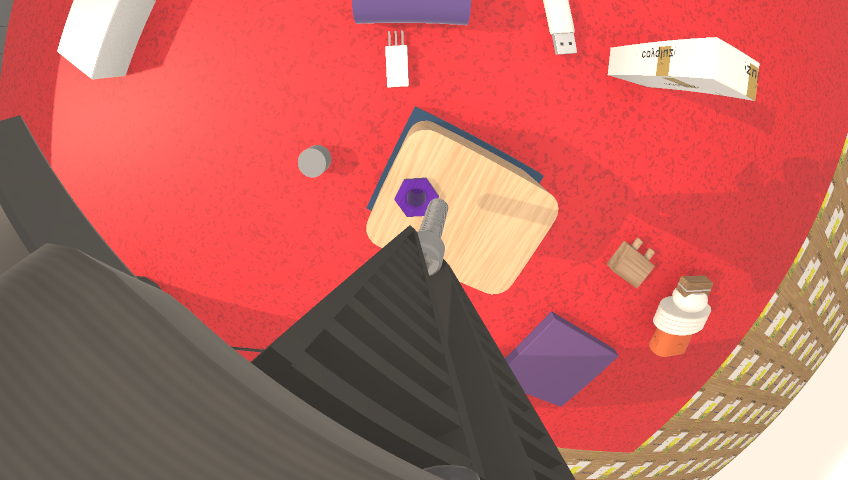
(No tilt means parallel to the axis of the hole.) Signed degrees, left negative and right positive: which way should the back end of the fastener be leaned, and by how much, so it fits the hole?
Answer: +10°
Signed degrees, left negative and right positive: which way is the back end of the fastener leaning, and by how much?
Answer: -10°
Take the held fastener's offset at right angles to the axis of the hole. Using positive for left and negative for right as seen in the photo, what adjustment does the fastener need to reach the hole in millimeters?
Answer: +8.7 mm
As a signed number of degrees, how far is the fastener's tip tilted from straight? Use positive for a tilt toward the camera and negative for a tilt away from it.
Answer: +7°
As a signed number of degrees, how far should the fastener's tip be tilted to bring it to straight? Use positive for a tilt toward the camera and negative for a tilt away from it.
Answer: -7°
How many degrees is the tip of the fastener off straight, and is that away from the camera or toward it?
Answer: 7°, toward the camera
